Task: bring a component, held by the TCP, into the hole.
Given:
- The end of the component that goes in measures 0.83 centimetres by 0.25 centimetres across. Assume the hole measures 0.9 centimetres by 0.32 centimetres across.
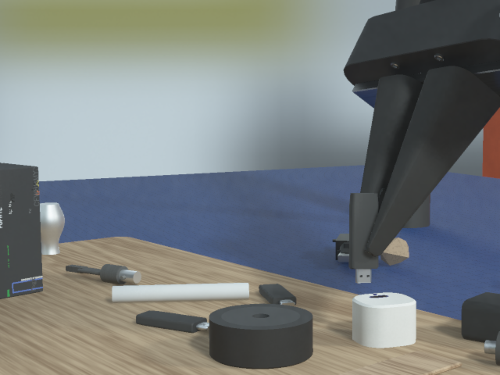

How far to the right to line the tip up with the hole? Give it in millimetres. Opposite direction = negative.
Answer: 8
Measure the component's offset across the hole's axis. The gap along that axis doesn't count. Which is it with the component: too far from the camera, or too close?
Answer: Too close to the camera, 8 mm.
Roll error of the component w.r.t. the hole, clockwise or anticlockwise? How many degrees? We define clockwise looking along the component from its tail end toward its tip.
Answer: Unclear from this view: probably between 24° clockwise and 4° anticlockwise. I'd look again from closer, or from another side.
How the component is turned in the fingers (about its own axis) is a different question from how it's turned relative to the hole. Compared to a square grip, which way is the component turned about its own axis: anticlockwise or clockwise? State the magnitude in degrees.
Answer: Can't tell exactly from this view: probably between 18° clockwise and 10° anticlockwise. A closer look or another angle would help.
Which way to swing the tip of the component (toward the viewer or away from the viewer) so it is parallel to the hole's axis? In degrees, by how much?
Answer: away, 6°
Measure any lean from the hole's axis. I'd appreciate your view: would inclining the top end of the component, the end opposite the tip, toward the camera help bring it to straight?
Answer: Yes
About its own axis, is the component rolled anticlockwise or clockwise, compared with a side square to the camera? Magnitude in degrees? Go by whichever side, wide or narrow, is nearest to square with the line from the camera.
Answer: Unclear from this view: probably between 2° anticlockwise and 30° anticlockwise. A closer look or another angle would help.
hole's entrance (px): (378, 296)
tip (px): (363, 282)
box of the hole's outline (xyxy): [370, 295, 387, 297]
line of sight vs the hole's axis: 77°
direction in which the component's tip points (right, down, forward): [0.00, 1.00, 0.01]
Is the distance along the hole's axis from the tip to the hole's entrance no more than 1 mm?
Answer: no
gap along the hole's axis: 9 mm
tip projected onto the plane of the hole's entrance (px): (363, 299)
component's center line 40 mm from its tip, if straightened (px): (363, 201)
